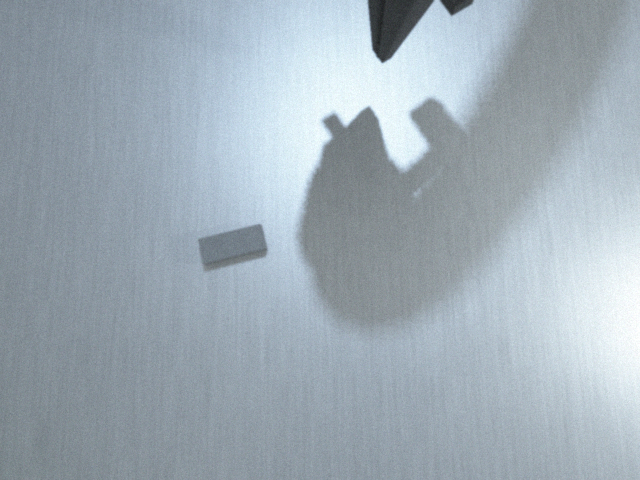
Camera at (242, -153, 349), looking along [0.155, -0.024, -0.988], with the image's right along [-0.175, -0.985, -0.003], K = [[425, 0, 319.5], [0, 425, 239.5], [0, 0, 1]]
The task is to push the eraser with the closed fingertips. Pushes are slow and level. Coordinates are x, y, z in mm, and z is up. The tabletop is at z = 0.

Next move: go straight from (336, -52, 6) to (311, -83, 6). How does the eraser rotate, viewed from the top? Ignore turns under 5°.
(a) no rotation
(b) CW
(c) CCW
c
